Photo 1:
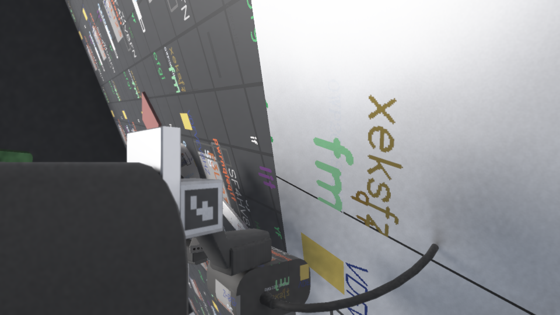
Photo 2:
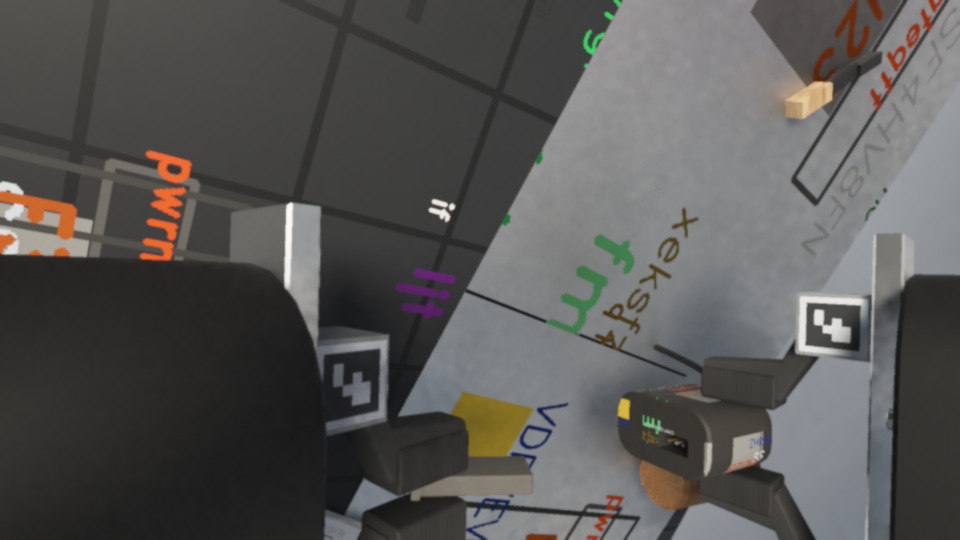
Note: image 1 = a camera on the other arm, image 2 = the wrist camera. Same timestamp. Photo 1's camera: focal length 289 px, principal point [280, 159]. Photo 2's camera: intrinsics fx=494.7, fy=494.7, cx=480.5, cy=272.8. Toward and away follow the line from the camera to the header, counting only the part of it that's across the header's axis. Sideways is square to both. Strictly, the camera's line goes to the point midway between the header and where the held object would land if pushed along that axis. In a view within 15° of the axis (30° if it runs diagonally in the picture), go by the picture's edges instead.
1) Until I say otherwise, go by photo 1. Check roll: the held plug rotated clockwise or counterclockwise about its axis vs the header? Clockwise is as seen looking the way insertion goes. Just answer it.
Clockwise
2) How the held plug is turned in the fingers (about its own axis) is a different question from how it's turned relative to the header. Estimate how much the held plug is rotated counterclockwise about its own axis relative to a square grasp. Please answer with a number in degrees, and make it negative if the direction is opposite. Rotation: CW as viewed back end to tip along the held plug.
-5
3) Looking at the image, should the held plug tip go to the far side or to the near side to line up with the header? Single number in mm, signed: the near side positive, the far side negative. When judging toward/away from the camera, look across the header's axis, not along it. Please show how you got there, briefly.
Photo 1: tip at [198, 248], header at [231, 273]
Photo 2: tip at [528, 474], header at [672, 443]
Let g be the gap along the axis, d the offset away from photo 1's camera, and s the offset downward in photo 1
s ≈ -0.6 mm
In photo 1 it looks 26.0 mm out along the axis: 0.53 g - 0.85 d = 26.0
In photo 2 it looks 35.6 mm out along the axis: 0.66 g + 0.73 d - 0.19 s = 35.6
Solving: g = 51.8 mm, d = 1.7 mm
So: 1.7
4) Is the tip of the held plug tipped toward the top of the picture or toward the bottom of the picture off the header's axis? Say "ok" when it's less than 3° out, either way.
Down
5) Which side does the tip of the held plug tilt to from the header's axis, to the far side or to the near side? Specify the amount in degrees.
17° to the near side
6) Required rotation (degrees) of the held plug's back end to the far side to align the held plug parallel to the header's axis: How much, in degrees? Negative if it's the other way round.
-17
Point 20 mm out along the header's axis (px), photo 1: [215, 262]
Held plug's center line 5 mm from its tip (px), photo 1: [198, 246]
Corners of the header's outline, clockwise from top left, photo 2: [658, 429], [688, 440], [687, 458], [657, 446]
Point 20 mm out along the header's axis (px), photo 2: [624, 454]
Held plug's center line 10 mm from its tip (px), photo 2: [488, 475]
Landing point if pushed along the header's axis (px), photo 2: [667, 444]
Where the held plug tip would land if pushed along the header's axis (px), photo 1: [234, 274]
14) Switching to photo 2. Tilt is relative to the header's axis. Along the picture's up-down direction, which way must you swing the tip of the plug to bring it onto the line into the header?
Upward
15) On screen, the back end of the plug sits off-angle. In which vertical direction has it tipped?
Up
